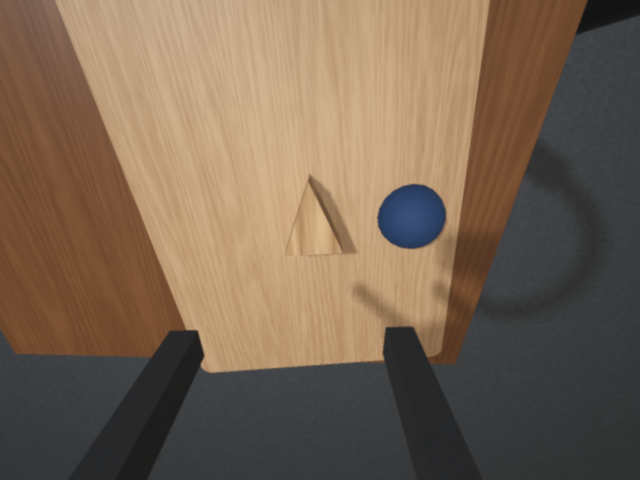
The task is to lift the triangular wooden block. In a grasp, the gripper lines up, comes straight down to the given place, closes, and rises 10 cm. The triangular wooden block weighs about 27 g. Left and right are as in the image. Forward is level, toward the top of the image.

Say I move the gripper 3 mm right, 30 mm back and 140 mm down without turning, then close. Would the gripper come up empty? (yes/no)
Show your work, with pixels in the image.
Open fingertips: (273, 243) and (347, 242)
Their height above the table: 11 mm
Way in: clear.
The fingers overlap it by 21 mm from their tips.
Width at the pads: 47 mm
Once gripped, the pads press on it head-on.
Weight: about 27 g
Center of mass: (312, 224), 19 mm horizontally from the middle of where it's gripped
The pads can hold that.
Answer: no

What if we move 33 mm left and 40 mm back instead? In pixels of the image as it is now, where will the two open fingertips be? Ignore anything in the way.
(142, 410) and (295, 407)

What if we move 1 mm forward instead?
(203, 338) and (382, 335)

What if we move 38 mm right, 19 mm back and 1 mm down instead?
(309, 372) and (472, 370)

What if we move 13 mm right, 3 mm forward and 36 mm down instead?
(258, 276) and (393, 274)

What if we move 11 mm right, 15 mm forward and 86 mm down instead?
(268, 217) and (371, 216)

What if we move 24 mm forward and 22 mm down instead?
(213, 252) and (376, 249)

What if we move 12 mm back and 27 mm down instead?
(230, 315) and (367, 312)

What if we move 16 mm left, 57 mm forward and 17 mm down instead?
(143, 169) and (340, 166)
